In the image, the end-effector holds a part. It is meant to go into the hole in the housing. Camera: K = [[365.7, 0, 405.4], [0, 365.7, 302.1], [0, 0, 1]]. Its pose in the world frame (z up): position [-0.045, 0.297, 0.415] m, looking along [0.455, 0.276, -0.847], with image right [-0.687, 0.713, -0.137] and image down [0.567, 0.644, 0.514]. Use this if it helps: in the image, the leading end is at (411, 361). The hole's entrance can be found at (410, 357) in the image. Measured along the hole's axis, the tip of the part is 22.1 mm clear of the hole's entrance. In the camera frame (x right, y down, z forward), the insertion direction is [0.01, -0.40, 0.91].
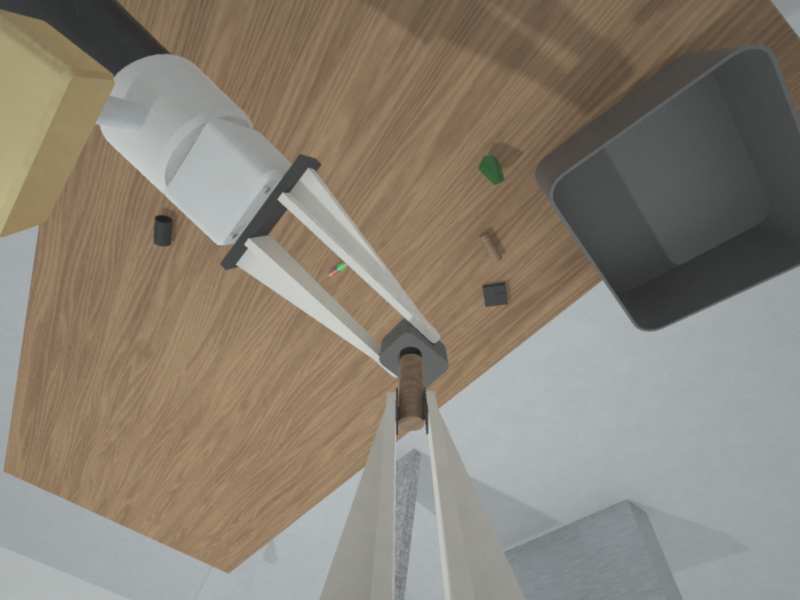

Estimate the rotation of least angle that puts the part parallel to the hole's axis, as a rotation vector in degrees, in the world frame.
[11, -12, 2]
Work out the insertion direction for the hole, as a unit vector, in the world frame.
[0.18, 0.00, -0.98]
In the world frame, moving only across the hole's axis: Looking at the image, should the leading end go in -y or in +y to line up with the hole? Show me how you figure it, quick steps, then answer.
Move right ≈ -0.4 mm, along [-0.69, 0.71, -0.13]
Move away from the camera ≈ 11.5 mm, along [0.70, 0.71, 0.13]
y: -0.4 × 0.71 + 11.5 × 0.71 = 7.9 mm
Answer: +y
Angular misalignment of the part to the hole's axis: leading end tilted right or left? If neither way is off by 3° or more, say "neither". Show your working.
Leading end at (411, 361)
30 mm back along its center line: (411, 411)
If it were straight, that would be at (411, 398)
The difference has a component of 0.5 px left
At about 2.21 px/mm, that's 0.5 / 2.21 = 0.2 mm
Its back end leans asin(0.2 / 30) = 0° that way
Answer: neither
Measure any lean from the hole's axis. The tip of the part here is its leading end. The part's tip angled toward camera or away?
toward
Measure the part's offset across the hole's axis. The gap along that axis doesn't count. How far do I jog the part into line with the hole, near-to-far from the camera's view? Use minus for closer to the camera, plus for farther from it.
+11.5 mm
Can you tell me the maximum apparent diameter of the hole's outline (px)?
23 px
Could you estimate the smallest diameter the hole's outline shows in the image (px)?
20 px
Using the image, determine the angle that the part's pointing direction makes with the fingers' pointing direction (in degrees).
21°
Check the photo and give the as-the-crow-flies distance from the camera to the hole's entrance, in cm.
21.8 cm
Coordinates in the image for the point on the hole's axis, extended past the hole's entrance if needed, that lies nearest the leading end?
(410, 379)
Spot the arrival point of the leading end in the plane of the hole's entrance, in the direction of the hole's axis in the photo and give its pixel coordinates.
(411, 340)
